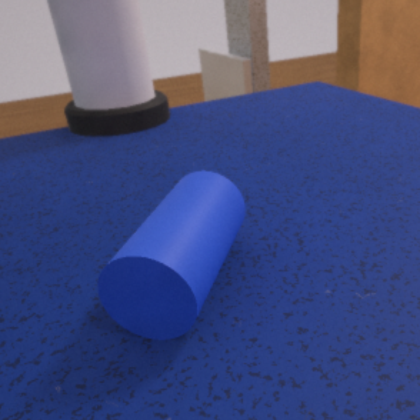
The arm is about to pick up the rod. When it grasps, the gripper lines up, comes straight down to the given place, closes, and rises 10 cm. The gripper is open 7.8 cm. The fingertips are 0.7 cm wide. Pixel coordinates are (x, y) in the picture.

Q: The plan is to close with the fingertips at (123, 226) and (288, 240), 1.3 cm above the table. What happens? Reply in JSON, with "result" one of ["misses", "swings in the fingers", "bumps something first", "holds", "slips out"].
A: {"result": "holds"}
